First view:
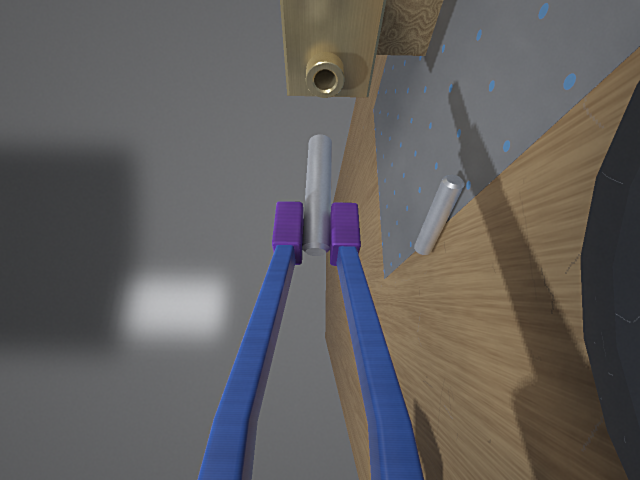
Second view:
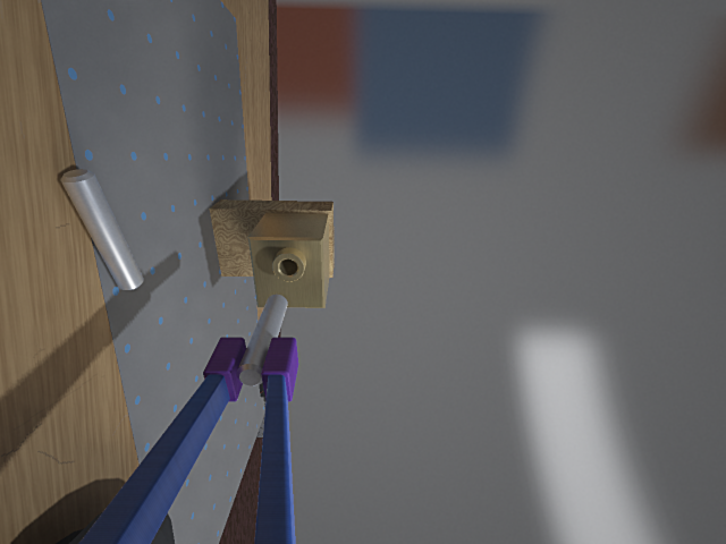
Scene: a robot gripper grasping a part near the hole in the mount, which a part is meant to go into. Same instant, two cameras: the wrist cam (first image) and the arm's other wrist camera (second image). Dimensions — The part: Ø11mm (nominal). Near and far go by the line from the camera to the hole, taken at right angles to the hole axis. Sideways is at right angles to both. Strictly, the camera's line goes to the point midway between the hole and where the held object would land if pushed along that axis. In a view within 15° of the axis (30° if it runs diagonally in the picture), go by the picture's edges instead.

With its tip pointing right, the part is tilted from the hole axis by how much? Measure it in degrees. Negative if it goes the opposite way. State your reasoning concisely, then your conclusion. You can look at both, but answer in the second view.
Tip at (277, 301)
50 mm back along its center line: (254, 365)
If it were straight, that would be at (252, 369)
The difference has a component of 0.4 px right
At about 2.54 px/mm, that's 0.4 / 2.54 = 0.2 mm
Its tail end leans asin(0.2 / 50) = 0° that way
Final answer: 0

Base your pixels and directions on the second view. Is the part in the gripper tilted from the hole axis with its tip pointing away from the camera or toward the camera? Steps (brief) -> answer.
If it were straight, the part would be seen about 35° from end-on
It's seen about 32° from end-on
Its tail end leans 35 - 32 = 3° toward the camera, so its tip points away from the camera
Final answer: away

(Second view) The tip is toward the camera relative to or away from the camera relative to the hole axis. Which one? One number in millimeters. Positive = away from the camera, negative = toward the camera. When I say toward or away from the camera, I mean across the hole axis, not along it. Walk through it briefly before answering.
The second view: tip at (277, 301), hole at (288, 267)
The first view: tip at (320, 140), hole at (325, 81)
Let g be the gap along the axis, d the offset away from the second view's camera, and s the offset to the right in the second view
s ≈ 1.2 mm
In the second view it looks 18.9 mm out along the axis: 0.49 g + 0.87 d = 18.9
In the first view it looks 25.1 mm out along the axis: 0.55 g - 0.76 d - 0.34 s = 25.1
Solving: g = 43.0 mm, d = -2.5 mm
Final answer: -2.5

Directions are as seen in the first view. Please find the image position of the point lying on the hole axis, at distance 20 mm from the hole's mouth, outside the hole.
(325, 105)

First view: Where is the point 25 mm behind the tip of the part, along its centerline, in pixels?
(318, 183)

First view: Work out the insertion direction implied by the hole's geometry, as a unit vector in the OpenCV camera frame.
[0.01, -0.86, 0.51]

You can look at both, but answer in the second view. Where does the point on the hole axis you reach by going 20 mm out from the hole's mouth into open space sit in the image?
(282, 283)

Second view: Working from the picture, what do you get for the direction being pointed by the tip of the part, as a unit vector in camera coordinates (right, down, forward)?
[-0.03, -0.40, 0.92]

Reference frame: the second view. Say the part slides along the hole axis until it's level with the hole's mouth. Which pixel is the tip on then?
(291, 265)

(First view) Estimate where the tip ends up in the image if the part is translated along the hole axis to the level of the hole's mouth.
(321, 84)
